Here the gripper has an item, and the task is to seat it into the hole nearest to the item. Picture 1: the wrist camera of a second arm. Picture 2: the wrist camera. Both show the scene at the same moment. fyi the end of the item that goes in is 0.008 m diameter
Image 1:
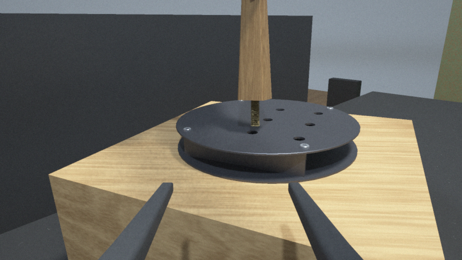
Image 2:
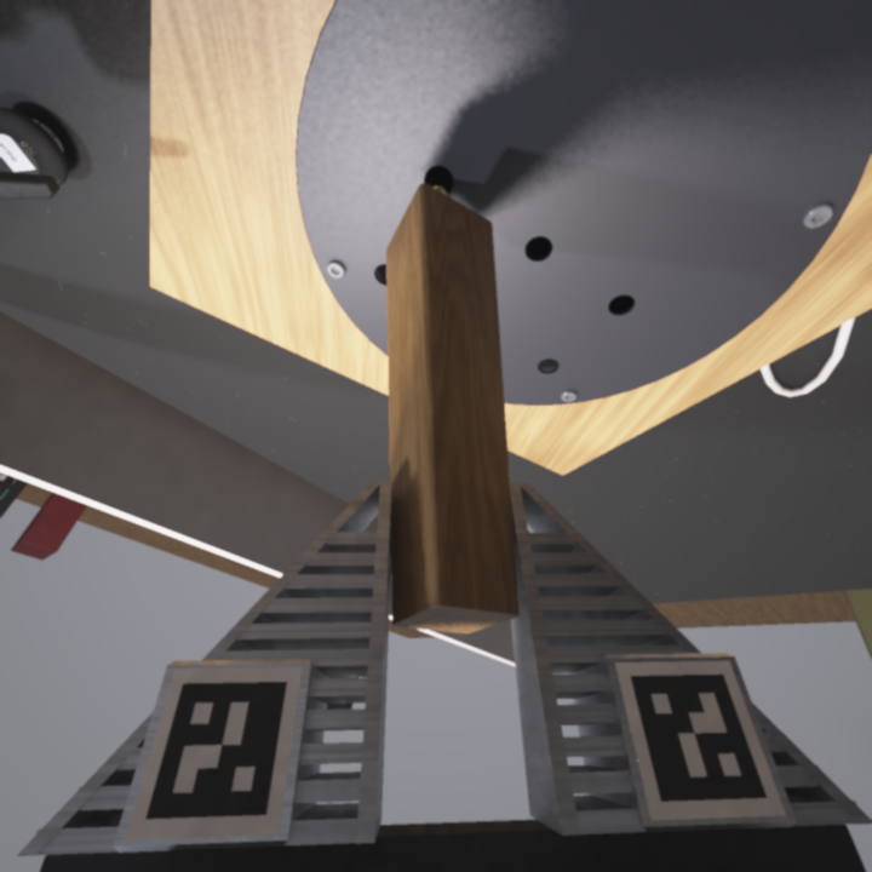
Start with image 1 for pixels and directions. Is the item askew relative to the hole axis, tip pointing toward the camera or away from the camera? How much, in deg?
8° toward
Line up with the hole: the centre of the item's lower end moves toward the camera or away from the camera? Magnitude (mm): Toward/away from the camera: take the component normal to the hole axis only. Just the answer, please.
0.3 mm toward
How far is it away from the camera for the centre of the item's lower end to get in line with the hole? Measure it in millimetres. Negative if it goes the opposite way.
-0.3
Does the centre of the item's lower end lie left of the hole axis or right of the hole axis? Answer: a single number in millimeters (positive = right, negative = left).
+2.4
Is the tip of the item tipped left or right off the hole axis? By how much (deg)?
1° right
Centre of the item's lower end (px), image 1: (255, 125)
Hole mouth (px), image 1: (252, 132)
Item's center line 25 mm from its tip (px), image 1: (255, 96)
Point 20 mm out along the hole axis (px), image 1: (252, 109)
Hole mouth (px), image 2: (438, 181)
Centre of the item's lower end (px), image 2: (436, 198)
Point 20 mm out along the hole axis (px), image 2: (430, 214)
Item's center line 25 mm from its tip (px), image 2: (438, 243)
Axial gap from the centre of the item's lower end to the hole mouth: 5.9 mm
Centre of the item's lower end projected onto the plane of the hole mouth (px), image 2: (438, 189)
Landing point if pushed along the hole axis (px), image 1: (255, 132)
